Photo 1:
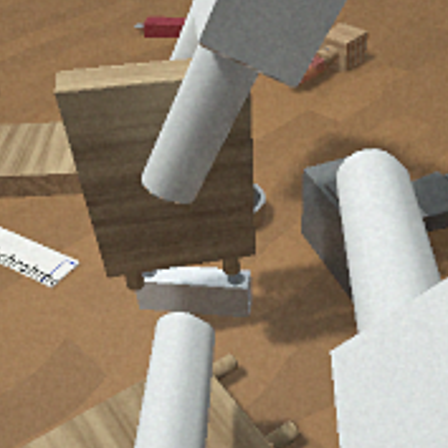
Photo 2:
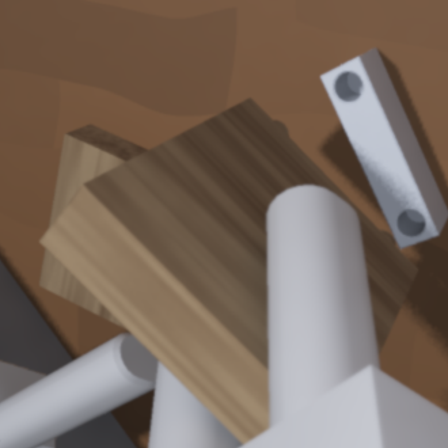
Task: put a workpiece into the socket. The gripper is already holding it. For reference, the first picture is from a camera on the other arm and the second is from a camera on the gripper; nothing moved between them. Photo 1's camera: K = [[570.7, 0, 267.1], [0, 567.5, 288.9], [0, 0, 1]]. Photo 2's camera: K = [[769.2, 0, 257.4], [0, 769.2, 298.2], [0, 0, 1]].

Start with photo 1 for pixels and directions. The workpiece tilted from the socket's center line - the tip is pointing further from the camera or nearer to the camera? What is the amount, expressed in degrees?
0.4° nearer
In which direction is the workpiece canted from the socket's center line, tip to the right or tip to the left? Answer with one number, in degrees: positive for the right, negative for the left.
-0.8
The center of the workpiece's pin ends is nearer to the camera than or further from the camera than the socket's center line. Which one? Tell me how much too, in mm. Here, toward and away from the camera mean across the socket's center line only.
10.8 mm nearer
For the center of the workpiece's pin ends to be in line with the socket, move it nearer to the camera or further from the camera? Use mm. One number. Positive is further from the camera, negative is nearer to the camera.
10.8
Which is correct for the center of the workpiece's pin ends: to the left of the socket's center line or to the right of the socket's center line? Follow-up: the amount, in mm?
2.9 mm left
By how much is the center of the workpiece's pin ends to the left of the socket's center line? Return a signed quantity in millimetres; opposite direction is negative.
2.9
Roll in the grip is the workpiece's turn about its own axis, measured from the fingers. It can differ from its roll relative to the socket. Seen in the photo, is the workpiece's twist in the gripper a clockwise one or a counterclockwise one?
It's a counterclockwise twist.
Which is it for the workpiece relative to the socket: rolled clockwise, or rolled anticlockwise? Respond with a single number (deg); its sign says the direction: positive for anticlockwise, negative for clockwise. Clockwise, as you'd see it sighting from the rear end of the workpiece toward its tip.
19.8
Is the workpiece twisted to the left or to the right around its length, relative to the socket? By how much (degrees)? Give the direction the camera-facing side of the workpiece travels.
19.8° right
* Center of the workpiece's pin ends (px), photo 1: (184, 278)
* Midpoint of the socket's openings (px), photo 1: (191, 275)
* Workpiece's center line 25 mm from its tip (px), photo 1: (176, 226)
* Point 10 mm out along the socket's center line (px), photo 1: (188, 256)
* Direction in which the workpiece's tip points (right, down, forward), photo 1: [0.01, 0.71, 0.71]
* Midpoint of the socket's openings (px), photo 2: (379, 157)
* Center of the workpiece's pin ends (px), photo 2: (329, 188)
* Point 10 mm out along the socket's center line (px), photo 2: (369, 168)
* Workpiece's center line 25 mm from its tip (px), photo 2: (297, 222)
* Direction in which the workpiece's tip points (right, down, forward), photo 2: [0.35, -0.40, 0.85]
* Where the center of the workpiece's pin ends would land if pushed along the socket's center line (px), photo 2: (340, 177)
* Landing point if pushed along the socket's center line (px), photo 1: (187, 295)
